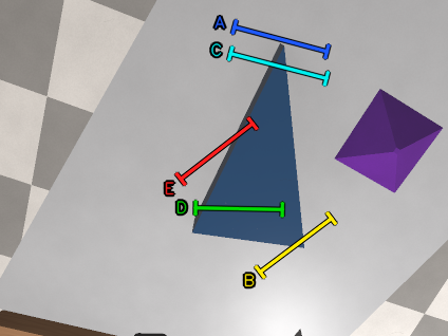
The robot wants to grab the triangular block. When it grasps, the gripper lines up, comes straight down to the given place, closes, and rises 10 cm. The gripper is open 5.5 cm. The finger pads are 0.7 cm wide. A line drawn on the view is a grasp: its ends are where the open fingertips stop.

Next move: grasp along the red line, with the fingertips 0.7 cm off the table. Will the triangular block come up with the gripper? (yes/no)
no
